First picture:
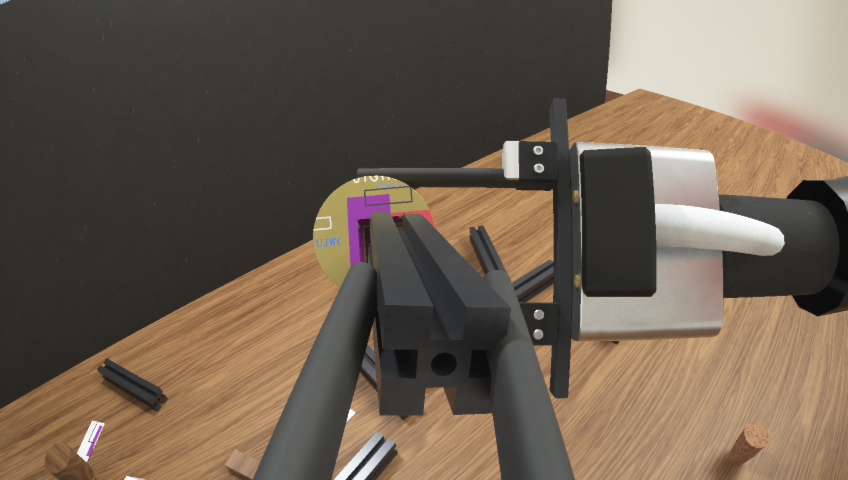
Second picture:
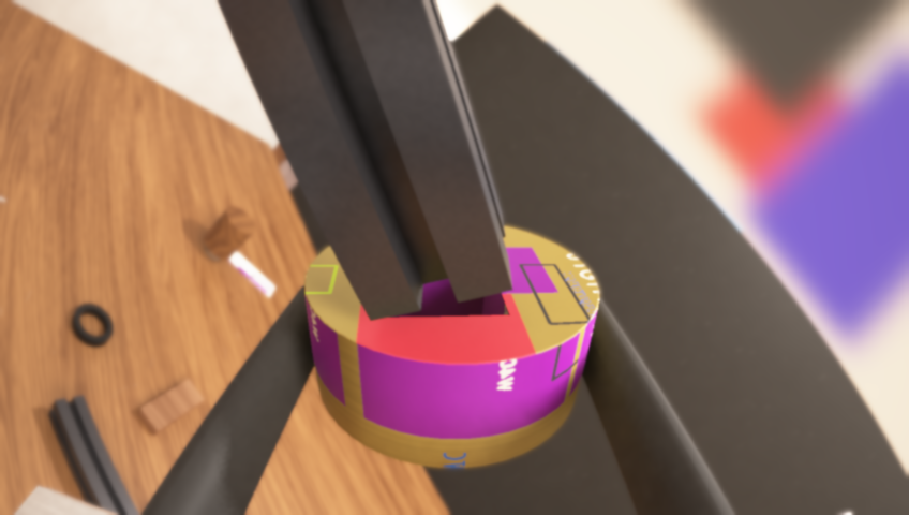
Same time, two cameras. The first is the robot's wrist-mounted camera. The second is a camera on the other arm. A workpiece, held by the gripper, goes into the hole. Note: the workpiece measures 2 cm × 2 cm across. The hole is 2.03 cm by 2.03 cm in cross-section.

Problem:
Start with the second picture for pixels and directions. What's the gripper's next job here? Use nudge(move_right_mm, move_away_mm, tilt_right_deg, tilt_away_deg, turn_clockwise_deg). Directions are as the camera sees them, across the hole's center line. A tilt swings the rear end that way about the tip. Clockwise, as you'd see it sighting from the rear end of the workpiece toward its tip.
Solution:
nudge(-0.6, 5.0, 20, 9, -8)

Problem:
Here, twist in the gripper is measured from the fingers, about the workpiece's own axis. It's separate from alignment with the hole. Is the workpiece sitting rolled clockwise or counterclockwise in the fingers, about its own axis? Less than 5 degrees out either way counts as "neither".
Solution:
neither
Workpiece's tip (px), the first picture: [394, 237]
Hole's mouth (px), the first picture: [383, 241]
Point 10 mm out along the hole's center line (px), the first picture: [380, 237]
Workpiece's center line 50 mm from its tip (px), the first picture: [407, 271]
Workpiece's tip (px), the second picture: [441, 262]
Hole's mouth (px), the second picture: [437, 283]
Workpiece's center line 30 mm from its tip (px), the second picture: [368, 70]
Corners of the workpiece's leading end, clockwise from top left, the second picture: [388, 241], [502, 212], [513, 289], [370, 321]
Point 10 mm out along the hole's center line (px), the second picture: [439, 226]
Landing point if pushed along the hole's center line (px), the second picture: [440, 298]
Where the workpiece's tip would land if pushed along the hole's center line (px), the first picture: [395, 240]
